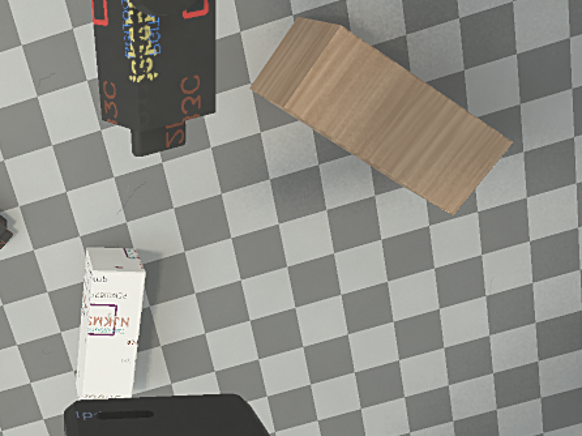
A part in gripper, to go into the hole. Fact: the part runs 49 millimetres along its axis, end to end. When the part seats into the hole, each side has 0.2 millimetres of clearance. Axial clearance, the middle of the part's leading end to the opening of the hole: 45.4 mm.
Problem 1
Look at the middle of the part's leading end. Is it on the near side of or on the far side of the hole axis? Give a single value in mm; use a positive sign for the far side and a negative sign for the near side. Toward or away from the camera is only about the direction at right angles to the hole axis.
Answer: 4.3
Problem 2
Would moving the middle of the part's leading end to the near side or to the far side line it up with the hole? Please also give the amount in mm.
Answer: Near side, 4.3 mm
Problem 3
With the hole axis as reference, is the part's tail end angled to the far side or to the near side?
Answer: Near side
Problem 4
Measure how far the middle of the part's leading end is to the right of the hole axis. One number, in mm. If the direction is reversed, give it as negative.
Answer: 5.2
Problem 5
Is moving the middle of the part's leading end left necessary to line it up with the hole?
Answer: Yes
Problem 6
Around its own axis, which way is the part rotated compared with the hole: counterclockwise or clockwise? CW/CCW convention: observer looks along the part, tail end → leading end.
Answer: Counterclockwise
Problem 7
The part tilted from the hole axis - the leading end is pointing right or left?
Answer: Right
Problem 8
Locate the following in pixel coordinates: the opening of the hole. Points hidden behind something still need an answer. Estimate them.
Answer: [124, 414]
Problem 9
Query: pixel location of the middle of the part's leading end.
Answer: [159, 149]
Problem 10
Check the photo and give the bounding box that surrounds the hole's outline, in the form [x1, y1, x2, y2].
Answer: [95, 410, 154, 419]
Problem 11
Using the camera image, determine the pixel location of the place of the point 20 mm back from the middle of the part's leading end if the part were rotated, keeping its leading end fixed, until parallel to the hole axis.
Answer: [162, 19]
